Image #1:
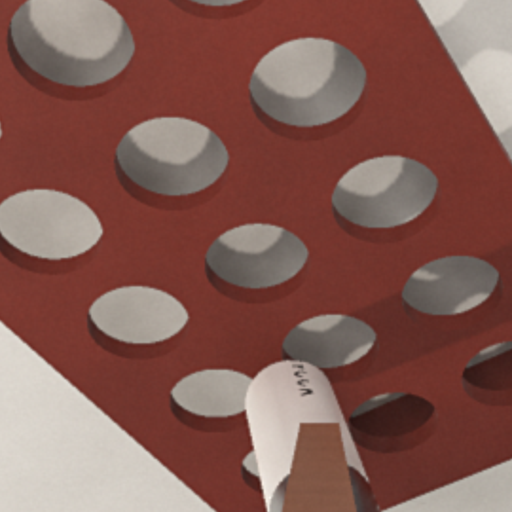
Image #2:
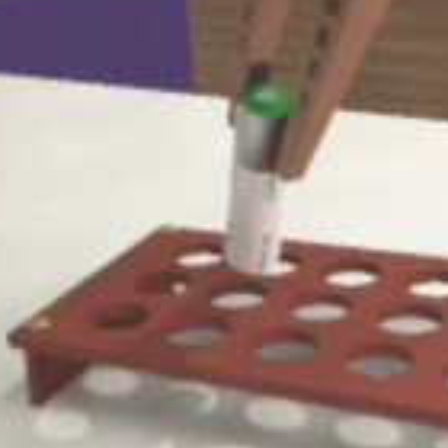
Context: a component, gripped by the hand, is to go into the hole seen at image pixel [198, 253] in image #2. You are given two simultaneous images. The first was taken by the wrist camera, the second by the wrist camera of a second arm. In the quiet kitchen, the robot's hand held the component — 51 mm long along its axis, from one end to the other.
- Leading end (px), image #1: (289, 399)
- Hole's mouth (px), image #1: (285, 469)
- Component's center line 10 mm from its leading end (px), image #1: (297, 428)
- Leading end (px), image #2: (251, 255)
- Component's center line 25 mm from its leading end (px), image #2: (258, 180)
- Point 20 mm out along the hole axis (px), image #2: (193, 185)
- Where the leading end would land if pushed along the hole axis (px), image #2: (253, 282)
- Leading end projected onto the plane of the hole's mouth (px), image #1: (286, 365)
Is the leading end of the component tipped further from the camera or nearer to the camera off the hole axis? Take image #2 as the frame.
Further
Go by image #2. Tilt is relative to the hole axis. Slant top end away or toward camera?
away
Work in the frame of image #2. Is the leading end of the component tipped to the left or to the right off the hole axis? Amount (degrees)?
7 deg left
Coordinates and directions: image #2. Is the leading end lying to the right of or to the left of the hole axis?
Right
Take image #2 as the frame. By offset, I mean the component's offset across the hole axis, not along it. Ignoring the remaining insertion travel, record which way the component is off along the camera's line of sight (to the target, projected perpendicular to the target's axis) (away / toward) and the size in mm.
Toward, 24 mm
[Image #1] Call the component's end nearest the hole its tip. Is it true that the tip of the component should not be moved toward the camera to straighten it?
No
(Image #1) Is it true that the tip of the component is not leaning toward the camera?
Yes
